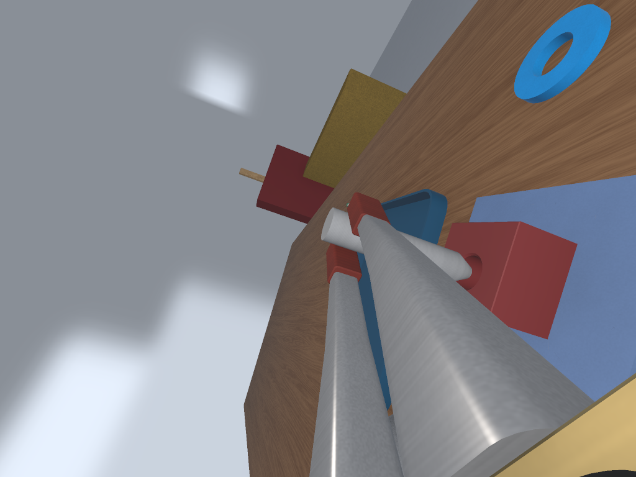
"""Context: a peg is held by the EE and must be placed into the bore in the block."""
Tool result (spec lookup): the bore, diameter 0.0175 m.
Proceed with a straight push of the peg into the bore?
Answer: Yes. It's lined up and straight, so guide it straight in.

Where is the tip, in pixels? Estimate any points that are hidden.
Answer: (467, 272)

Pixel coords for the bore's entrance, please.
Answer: (466, 271)

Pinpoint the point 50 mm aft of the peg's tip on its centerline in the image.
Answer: (375, 240)

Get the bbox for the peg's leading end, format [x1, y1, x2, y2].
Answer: [462, 266, 472, 278]

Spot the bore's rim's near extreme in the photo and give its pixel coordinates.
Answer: (479, 275)

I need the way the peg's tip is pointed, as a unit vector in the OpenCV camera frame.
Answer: [0.93, 0.31, 0.18]

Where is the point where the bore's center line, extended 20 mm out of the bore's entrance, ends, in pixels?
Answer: (431, 259)

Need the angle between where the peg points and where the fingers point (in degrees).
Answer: 90°

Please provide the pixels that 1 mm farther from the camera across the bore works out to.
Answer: 1.4

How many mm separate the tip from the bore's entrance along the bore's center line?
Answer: 0.2 mm

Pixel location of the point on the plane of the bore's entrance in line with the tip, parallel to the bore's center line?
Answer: (467, 272)
